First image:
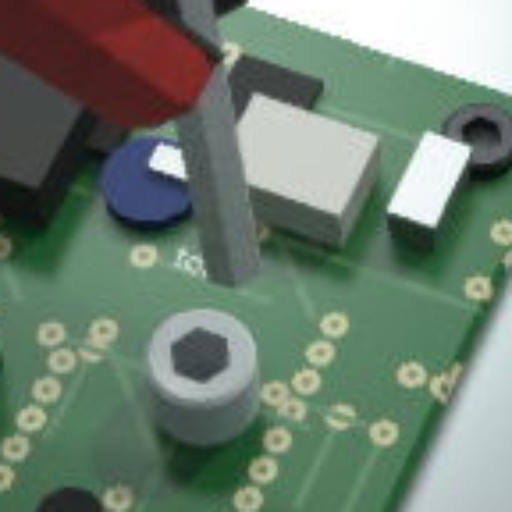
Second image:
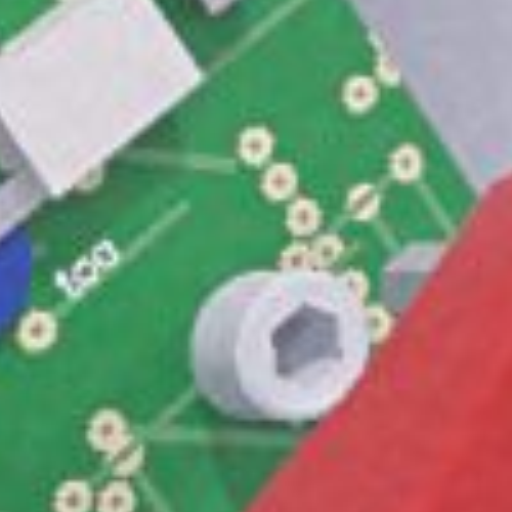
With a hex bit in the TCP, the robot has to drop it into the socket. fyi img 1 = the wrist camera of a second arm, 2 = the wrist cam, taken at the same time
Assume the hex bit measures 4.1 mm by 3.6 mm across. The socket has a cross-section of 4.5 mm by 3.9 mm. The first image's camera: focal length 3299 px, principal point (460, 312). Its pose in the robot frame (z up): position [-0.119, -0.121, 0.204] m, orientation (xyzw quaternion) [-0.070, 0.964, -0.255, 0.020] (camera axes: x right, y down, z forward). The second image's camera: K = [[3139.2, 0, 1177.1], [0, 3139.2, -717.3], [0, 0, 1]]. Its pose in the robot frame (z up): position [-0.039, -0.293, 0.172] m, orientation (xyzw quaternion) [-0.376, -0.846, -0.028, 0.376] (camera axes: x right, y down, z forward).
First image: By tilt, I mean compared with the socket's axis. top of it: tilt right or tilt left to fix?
right
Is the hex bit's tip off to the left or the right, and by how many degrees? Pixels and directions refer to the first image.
The right, 2°
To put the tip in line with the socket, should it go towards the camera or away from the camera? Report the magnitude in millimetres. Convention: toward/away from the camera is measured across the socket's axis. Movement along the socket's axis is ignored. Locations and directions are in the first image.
Towards, 0.4 mm
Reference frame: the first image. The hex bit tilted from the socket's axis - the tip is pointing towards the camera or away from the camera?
Towards
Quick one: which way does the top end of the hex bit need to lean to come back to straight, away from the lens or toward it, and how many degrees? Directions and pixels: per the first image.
Toward the lens, 6°
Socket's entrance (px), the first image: (200, 355)
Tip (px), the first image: (234, 267)
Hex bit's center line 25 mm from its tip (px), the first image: (185, 20)
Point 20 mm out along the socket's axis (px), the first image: (177, 201)
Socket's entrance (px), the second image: (307, 345)
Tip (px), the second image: (413, 285)
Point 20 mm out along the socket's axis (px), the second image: (495, 348)
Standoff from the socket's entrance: 10.3 mm
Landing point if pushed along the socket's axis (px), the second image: (321, 286)
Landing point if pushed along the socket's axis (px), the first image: (243, 343)
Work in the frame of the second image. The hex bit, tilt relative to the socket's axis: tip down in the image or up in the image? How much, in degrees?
Unclear from this view: somewhere between 12° up and 17° down. A closer look or another angle would help.
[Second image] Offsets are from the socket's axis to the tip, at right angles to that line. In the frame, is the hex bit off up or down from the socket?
up
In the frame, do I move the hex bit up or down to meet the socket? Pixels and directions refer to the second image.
down
